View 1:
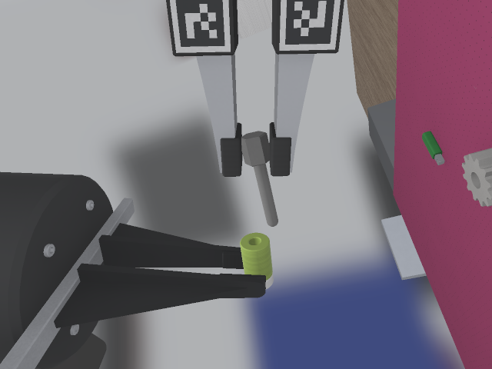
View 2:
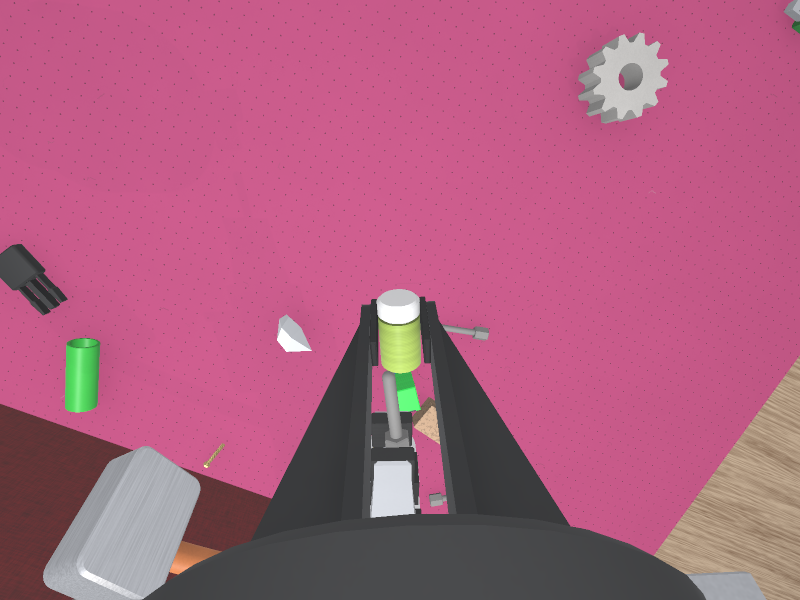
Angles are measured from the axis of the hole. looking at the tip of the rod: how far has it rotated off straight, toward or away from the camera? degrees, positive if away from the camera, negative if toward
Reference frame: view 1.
-4°

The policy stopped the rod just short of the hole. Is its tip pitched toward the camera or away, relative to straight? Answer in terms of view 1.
Its tip is pitched toward the camera.

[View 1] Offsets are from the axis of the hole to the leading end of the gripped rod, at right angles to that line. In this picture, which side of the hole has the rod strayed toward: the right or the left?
It has strayed toward the right.

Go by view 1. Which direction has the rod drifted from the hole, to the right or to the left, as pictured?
It has drifted to the right.

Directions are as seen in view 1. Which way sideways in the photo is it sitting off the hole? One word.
right

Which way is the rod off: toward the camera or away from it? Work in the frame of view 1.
Toward the camera, 5.3 mm.

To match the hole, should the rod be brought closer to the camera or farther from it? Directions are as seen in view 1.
Farther

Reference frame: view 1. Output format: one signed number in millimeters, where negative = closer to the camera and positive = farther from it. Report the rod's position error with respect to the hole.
-5.3

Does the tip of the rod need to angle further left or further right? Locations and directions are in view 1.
Further left

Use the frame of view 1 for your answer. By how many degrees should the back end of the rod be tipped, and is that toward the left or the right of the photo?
7°, toward the right.
